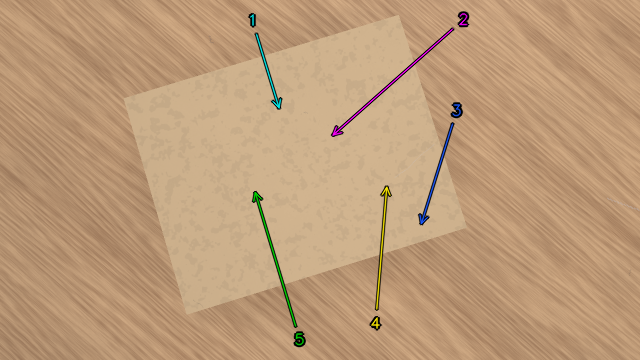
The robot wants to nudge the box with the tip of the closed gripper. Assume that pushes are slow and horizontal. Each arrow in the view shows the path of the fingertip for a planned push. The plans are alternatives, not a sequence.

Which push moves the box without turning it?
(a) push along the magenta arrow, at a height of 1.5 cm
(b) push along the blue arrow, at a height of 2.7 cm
(a)
